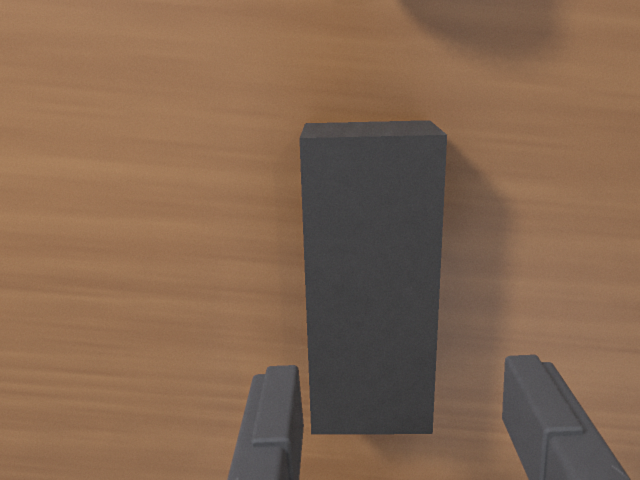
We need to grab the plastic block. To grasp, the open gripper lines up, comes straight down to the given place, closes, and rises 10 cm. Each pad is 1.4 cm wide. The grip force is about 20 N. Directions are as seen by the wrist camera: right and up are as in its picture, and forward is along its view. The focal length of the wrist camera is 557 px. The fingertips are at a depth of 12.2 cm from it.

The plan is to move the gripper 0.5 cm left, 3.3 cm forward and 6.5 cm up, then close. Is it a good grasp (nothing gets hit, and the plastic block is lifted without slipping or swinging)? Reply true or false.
true

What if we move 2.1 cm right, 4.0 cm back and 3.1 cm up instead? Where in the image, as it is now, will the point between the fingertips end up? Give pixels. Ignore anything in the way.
(583, 257)

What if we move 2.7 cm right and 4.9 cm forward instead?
(467, 349)

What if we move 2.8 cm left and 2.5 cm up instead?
(275, 278)

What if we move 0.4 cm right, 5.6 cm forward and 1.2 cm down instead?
(387, 381)
